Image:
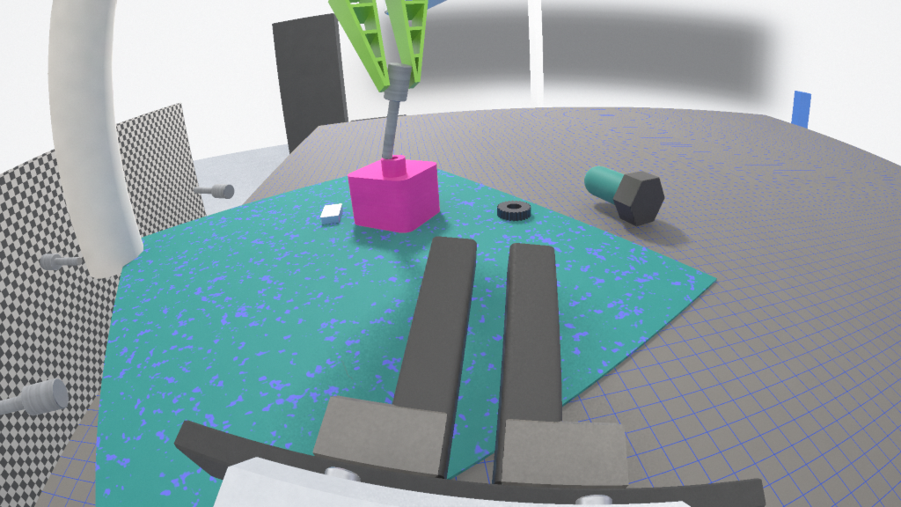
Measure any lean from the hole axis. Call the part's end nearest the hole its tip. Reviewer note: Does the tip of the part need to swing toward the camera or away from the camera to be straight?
The tip needs to swing 6° toward the camera.
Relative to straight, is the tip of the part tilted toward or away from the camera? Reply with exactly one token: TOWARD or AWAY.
AWAY
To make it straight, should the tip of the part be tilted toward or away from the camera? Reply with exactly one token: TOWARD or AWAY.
TOWARD
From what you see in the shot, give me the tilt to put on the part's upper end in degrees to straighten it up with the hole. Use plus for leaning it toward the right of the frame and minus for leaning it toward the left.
-13°
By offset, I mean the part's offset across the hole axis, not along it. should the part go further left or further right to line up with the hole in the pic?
further right
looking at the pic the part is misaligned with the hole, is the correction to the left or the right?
to the right
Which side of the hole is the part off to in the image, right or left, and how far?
Left, 5 mm
